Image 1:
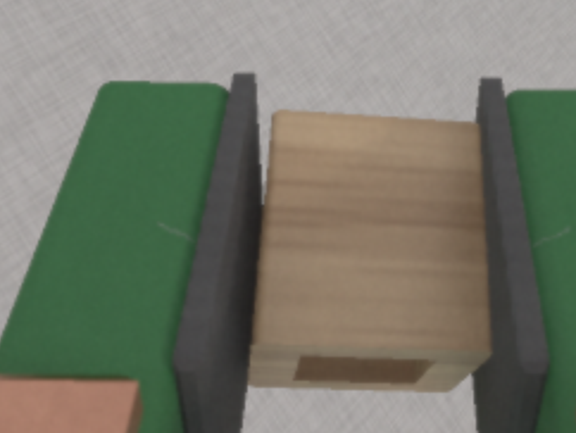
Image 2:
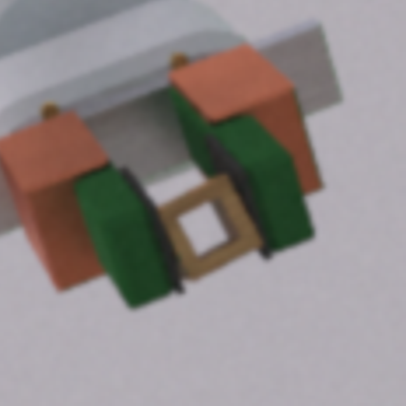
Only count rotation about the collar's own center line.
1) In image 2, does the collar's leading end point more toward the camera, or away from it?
toward
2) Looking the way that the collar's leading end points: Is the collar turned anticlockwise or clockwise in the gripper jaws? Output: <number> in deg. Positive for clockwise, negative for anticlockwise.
6
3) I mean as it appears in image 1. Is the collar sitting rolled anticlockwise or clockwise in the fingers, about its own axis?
clockwise
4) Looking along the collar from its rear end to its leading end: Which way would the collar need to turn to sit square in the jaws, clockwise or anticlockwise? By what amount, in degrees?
6 degrees anticlockwise
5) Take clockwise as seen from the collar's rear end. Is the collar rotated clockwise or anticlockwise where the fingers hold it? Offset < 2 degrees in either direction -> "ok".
clockwise
